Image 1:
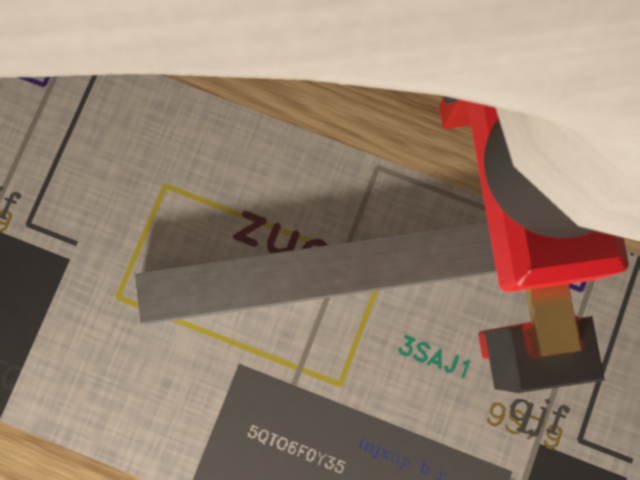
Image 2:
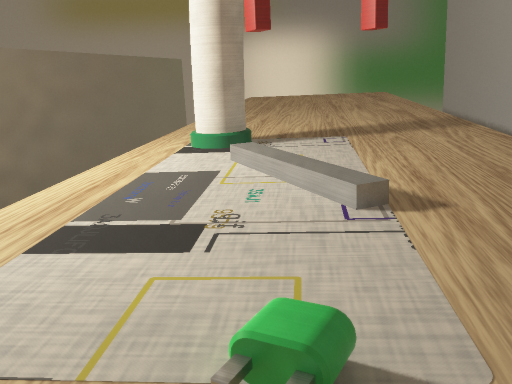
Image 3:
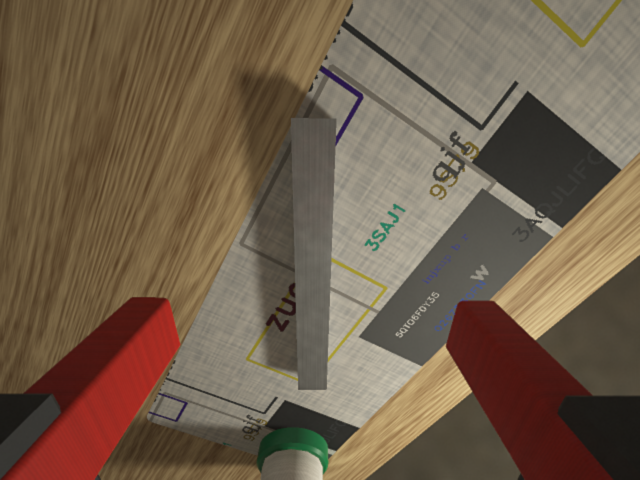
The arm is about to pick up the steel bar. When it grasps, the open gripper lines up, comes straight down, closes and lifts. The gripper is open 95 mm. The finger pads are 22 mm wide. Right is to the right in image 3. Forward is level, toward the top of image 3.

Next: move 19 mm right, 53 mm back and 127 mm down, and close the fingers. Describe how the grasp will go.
It's held firmly, and lifts cleanly.

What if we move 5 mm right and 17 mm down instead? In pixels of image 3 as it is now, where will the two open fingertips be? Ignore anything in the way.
(210, 293) and (443, 296)

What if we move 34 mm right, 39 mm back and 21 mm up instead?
(273, 460) and (557, 460)

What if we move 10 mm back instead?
(182, 344) and (445, 345)

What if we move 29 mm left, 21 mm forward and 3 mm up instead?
(54, 274) and (373, 278)
